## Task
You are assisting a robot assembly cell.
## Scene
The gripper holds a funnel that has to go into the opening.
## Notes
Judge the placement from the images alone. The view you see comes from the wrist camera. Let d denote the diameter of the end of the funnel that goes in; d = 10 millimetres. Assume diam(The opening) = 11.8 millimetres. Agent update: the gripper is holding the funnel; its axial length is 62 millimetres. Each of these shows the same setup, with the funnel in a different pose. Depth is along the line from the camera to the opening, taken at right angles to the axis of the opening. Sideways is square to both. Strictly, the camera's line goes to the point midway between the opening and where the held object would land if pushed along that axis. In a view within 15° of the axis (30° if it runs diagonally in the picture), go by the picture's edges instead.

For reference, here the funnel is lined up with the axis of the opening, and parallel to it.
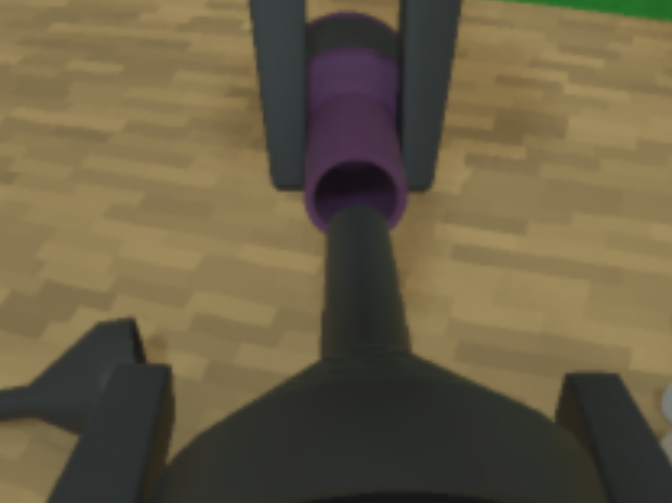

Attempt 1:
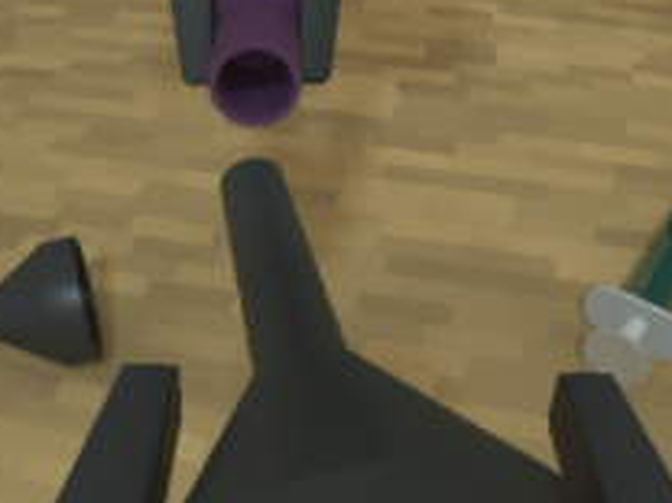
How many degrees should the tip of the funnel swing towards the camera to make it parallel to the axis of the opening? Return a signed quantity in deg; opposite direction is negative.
-10
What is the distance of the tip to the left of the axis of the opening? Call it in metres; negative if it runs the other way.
0.0000

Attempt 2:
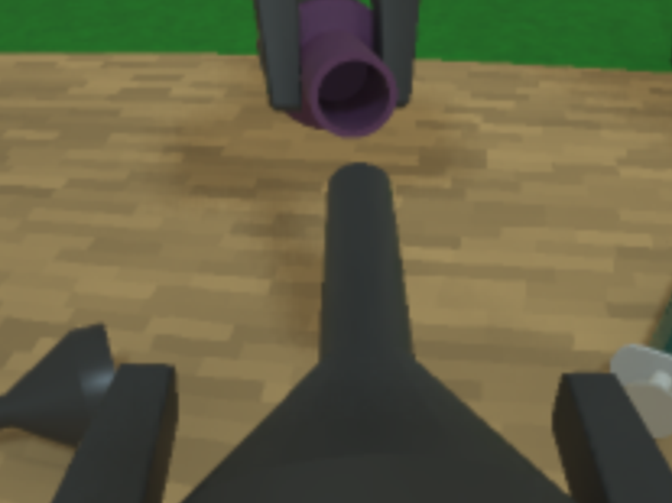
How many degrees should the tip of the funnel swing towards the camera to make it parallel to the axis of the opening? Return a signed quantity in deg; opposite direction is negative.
-14
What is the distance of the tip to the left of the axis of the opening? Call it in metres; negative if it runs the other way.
0.0060

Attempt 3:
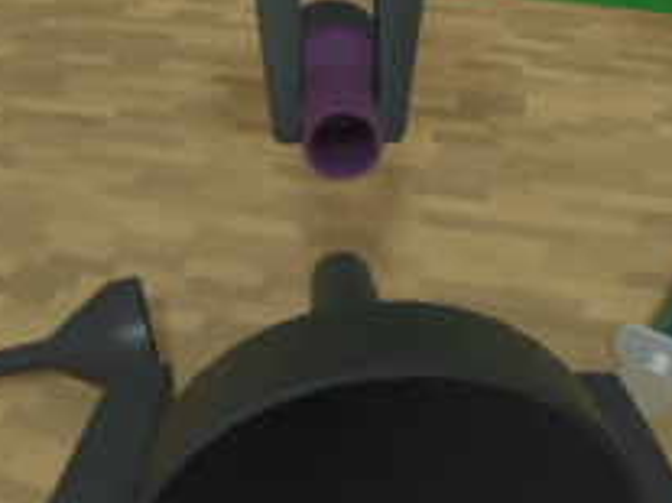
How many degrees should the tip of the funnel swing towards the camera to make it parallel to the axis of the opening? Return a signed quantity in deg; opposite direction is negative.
12
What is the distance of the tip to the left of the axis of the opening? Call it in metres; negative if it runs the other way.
0.0027

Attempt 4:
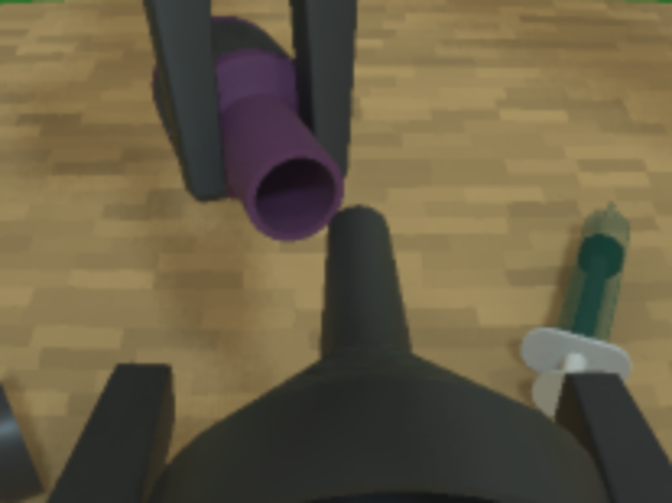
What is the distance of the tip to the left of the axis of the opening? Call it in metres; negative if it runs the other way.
-0.0040
